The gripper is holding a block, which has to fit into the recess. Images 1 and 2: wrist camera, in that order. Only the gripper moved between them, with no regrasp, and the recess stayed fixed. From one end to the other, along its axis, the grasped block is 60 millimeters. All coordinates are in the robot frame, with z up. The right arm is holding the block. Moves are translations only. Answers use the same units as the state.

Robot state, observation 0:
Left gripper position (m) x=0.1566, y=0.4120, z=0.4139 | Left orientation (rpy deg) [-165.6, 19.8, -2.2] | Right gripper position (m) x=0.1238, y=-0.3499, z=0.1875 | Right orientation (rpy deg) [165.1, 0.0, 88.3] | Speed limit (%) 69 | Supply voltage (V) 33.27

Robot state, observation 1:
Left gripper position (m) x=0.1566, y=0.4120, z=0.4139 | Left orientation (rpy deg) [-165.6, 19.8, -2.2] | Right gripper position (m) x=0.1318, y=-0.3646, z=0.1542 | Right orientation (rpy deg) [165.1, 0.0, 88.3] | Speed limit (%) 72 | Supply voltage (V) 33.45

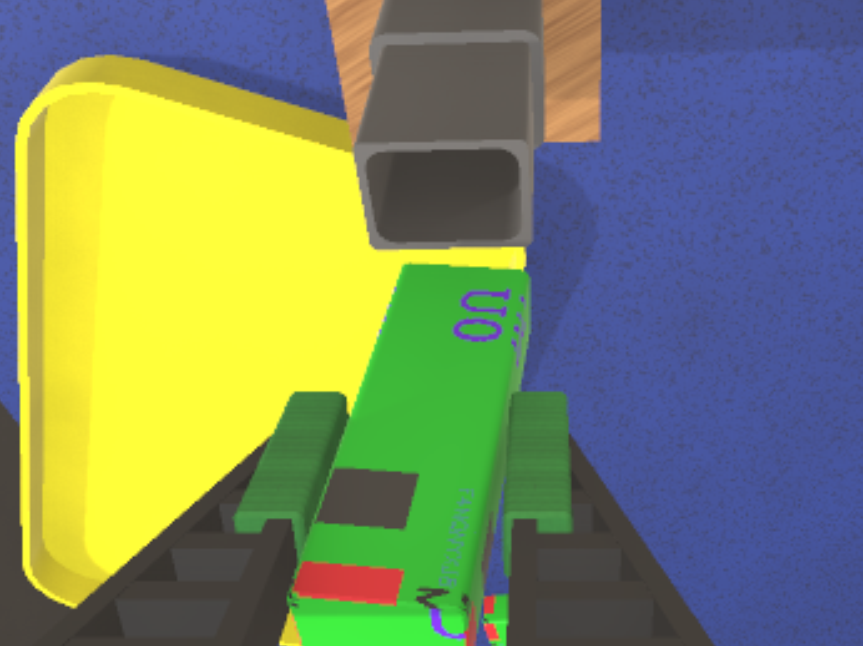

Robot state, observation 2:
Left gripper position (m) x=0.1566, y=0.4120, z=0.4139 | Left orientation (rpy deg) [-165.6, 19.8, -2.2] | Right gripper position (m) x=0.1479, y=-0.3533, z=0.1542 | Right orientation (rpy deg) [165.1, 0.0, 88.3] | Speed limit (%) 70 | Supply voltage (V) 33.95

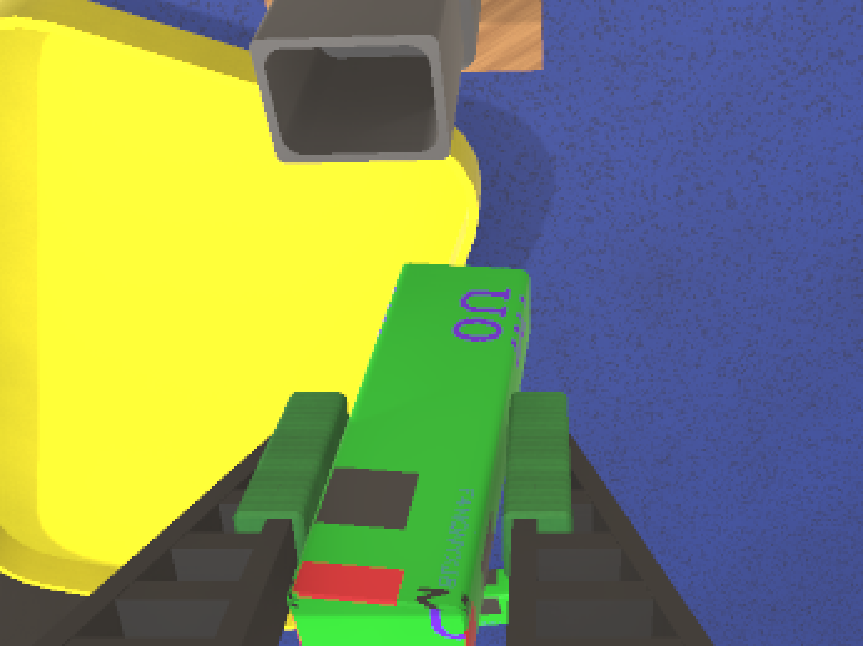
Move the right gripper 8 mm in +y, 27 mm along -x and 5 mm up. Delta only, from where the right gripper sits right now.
x=-0.0270, y=0.0080, z=0.0050
